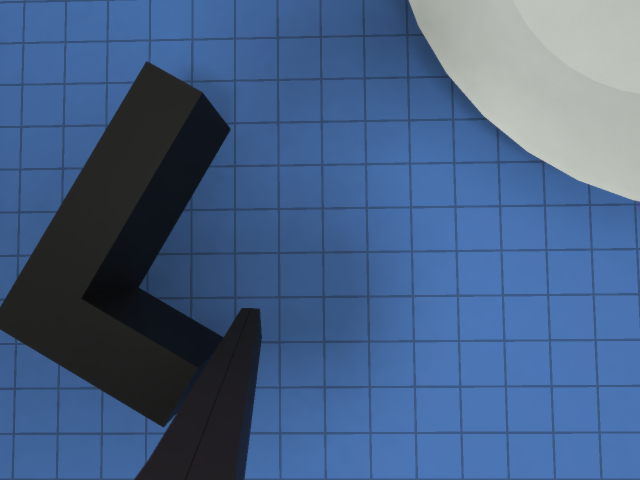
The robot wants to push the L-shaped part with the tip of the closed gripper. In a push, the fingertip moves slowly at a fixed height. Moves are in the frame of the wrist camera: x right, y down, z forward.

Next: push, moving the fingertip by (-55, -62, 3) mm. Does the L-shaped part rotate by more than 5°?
Yes.

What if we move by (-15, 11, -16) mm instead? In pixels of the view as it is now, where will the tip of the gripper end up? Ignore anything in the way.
(192, 369)

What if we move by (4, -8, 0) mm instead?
(263, 297)

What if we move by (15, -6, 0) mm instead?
(295, 303)
